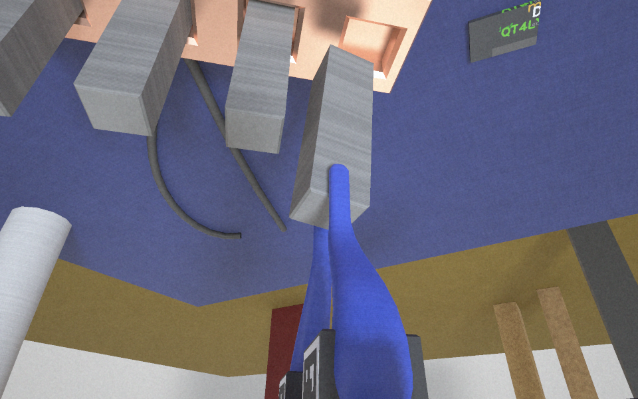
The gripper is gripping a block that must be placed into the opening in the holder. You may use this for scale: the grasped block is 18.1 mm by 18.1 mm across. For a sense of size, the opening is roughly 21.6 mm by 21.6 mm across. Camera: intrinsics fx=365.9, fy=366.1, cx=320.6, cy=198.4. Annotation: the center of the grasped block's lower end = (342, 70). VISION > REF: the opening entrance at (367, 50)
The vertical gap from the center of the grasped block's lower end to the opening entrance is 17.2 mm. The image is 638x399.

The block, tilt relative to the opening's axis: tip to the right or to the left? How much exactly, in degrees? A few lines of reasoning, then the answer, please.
Tip at (342, 70)
50 mm back along its center line: (331, 169)
If it were straight, that would be at (345, 171)
The difference has a component of 13.0 px to the left
At about 3.14 px/mm, that's 13.0 / 3.14 = 4.1 mm
Its tail end leans asin(4.1 / 50) = 5° that way, so its tip points to the right
=> 5° right
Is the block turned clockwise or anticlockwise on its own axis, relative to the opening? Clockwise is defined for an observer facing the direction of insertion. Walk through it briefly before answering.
Across its tip, its midline runs from (323, 62) to (360, 78)
Matched to the opening, that would run from (321, 66) to (362, 75)
So it's rolled about 11° clockwise
=> Clockwise
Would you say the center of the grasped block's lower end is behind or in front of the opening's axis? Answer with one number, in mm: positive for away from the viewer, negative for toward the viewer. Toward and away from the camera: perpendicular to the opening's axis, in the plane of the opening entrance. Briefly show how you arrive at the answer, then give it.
Tip at (342, 70), opening at (367, 50)
Gap along the axis ≈ 17.2 mm
Pushed straight in, it lands at (341, 44)
Its miss has a component of 8.5 px toward the viewer
Scale that way ≈ 2.11 px/mm
Offset = 8.5 / 2.11 = 4.0 mm
=> -4.0
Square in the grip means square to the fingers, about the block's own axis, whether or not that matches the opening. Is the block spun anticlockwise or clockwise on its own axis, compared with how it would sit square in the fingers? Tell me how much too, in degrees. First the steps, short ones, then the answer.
Across its tip, its midline runs from (323, 62) to (360, 78)
Square in the fingers, that would run from (321, 66) to (362, 75)
So it's rolled about 11° clockwise
=> 11° clockwise
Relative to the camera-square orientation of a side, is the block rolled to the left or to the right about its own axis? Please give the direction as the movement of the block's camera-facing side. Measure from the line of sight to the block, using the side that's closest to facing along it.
Right
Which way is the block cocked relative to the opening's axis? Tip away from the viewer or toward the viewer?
Away
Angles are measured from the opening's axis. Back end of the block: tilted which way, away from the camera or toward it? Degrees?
Toward the camera, 2°
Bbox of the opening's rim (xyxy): [337, 21, 401, 75]
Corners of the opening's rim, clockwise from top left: (349, 21), (401, 31), (383, 75), (337, 66)
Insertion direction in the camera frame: [0.01, -0.84, 0.55]
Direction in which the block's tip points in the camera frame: [0.10, -0.82, 0.56]
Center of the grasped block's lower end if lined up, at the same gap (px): (370, 76)
